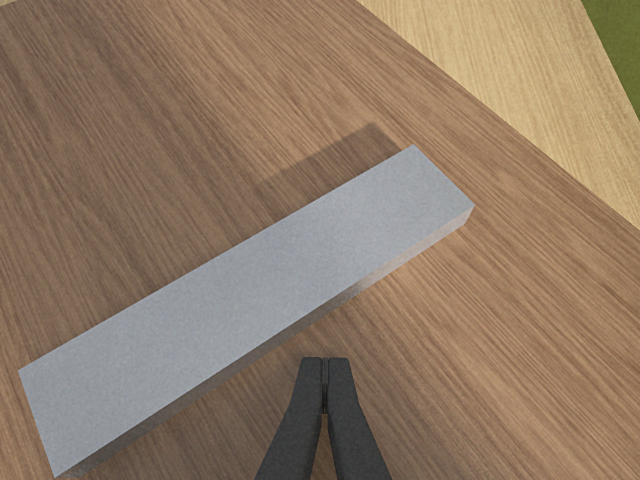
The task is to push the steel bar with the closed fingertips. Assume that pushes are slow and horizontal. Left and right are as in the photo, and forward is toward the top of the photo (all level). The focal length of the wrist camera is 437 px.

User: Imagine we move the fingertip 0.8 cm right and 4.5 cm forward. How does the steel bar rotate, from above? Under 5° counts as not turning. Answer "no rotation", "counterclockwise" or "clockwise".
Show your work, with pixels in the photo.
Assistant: The push goes from (325, 372) to (344, 251).
In the photo, it goes mostly up.
The center of mass is at (269, 287).
The push's line passes right of the center of mass.
Pushing up, right of the center of mass, turns it counterclockwise.
Answer: counterclockwise
